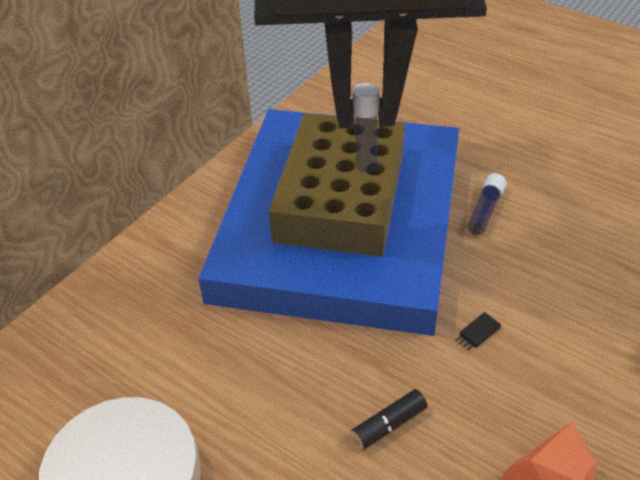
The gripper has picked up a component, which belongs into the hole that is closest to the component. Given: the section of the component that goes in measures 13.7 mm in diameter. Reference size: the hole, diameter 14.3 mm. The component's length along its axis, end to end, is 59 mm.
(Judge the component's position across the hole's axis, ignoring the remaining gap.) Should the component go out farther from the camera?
No
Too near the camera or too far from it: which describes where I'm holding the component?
Too far from it.
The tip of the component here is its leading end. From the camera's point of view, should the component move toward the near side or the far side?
Toward the near side.
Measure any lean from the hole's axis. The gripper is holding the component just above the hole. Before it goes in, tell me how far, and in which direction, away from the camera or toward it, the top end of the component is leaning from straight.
3 degrees, away from the camera
